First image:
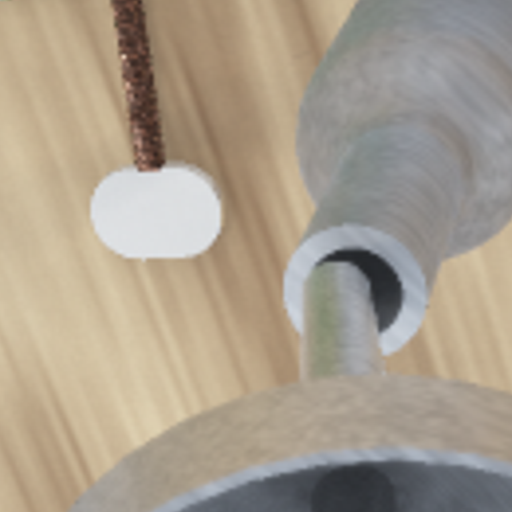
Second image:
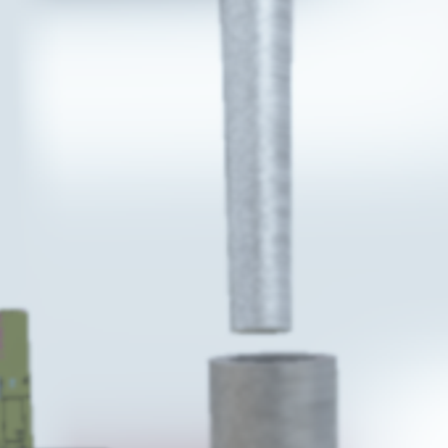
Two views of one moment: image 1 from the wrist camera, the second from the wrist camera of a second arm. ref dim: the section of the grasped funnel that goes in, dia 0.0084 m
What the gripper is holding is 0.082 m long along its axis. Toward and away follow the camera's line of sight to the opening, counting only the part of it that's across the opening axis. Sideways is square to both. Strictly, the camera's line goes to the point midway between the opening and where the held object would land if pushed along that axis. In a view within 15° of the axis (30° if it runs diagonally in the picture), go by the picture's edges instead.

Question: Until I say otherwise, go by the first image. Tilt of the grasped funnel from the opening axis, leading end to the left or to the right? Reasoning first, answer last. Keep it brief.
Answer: Leading end at (336, 293)
30 mm back along its center line: (347, 430)
If it were straight, that would be at (278, 427)
The difference has a component of 65.1 px to the right
At about 11.91 px/mm, that's 65.1 / 11.91 = 5.5 mm
Its tail end leans asin(5.5 / 30) = 11° that way, so its leading end points to the left
Answer: Left
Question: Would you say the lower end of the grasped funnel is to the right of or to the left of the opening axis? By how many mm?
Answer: Left, 1.7 mm
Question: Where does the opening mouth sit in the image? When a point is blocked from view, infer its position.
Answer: (354, 294)
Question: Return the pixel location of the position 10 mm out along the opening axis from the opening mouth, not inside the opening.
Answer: (338, 334)
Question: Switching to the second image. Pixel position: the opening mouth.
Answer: (272, 358)
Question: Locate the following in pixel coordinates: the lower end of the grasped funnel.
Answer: (260, 331)
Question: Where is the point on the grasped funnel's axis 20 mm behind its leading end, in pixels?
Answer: (258, 146)
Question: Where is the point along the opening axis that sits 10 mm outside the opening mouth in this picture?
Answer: (270, 266)
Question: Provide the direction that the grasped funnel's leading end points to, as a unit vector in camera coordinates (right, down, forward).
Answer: [0.01, 1.00, -0.02]
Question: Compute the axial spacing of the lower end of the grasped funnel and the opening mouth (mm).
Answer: 3.1 mm
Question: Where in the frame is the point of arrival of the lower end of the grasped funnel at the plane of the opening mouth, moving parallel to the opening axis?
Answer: (261, 359)
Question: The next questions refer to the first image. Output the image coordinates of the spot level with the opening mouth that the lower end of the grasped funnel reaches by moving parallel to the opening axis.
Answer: (341, 281)
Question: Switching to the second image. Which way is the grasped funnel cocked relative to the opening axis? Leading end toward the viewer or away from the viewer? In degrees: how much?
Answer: Toward, 11 degrees
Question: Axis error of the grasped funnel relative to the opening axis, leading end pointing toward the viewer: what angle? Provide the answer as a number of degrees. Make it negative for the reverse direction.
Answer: 11
